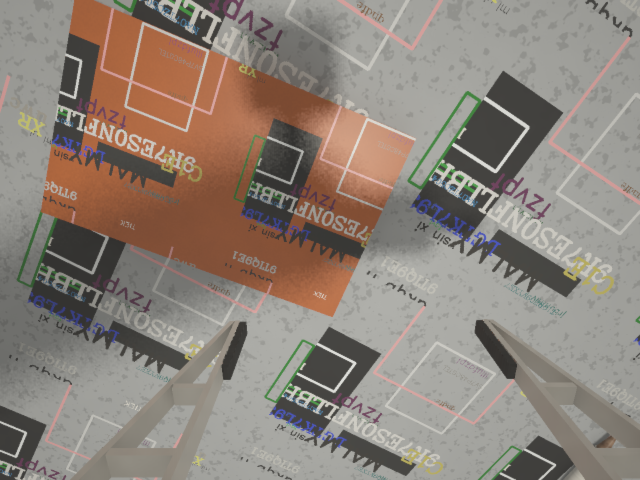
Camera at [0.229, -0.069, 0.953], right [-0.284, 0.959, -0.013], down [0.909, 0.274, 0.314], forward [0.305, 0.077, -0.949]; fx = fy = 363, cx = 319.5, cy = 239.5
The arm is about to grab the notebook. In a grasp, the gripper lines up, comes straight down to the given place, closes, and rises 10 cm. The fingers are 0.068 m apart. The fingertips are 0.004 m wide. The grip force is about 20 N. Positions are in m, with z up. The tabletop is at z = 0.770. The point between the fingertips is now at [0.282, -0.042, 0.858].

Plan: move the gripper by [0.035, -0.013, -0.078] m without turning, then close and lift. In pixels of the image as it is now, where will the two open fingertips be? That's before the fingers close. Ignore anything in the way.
[238, 295] and [366, 294]

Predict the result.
It slips out as the fingers close.

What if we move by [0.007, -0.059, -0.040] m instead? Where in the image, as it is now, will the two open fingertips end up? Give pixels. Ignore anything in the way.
[118, 250] and [288, 249]

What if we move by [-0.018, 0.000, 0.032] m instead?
[234, 338] and [576, 336]
